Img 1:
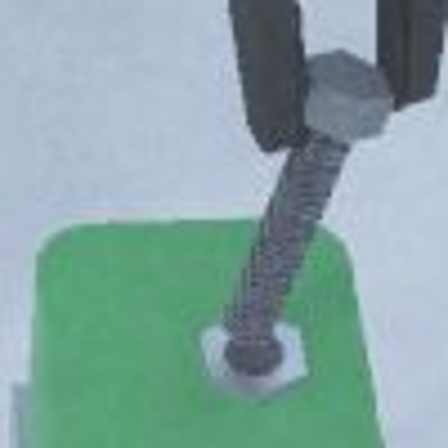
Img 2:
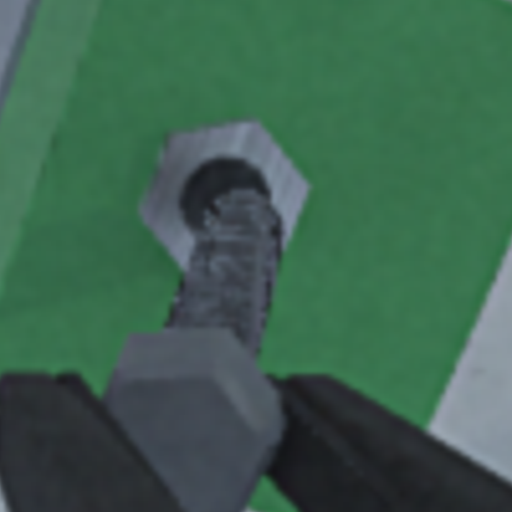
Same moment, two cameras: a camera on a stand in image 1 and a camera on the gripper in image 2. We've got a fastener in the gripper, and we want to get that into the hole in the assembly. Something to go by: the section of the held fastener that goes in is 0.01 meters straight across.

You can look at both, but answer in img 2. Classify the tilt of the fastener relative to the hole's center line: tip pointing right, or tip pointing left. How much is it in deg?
17° right

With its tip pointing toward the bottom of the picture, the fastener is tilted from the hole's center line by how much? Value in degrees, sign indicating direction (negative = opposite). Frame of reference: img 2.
-5

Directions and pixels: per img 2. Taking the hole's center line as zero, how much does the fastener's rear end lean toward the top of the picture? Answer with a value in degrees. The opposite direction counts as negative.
-5

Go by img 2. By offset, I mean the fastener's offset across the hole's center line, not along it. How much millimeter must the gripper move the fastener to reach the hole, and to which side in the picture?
1.5 mm to the left

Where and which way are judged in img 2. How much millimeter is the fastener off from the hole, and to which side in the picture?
1.5 mm to the right

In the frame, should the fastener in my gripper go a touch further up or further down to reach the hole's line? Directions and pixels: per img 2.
up
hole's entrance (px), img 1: (254, 353)
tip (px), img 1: (245, 330)
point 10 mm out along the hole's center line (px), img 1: (259, 317)
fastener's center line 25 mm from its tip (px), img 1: (289, 223)
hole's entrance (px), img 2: (226, 202)
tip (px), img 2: (244, 230)
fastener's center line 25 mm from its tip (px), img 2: (220, 309)
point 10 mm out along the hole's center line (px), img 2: (243, 225)
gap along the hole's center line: 4.9 mm
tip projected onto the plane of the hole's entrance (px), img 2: (236, 218)
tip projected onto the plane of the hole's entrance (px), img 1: (243, 347)

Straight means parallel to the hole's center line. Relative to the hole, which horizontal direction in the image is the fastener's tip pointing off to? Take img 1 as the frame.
Left
